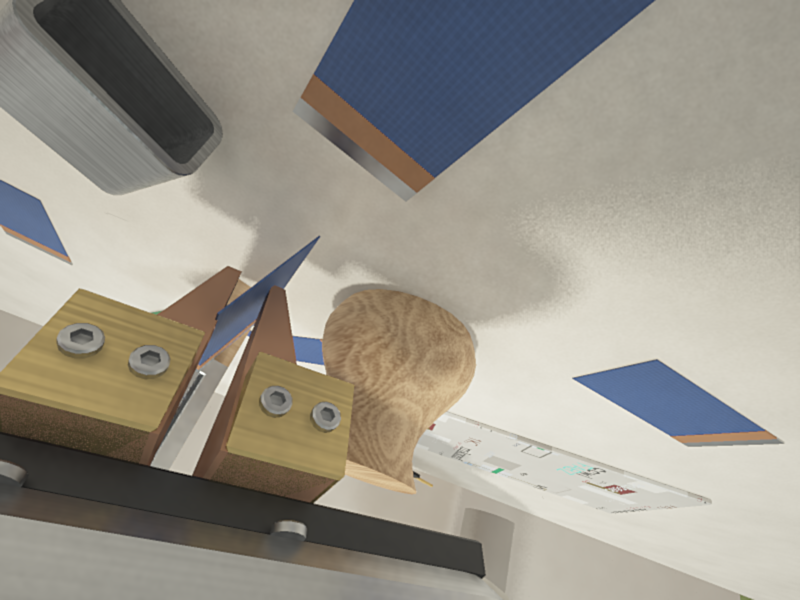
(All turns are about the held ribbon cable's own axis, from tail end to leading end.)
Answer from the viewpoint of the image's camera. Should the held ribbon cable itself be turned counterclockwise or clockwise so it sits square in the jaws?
Counterclockwise
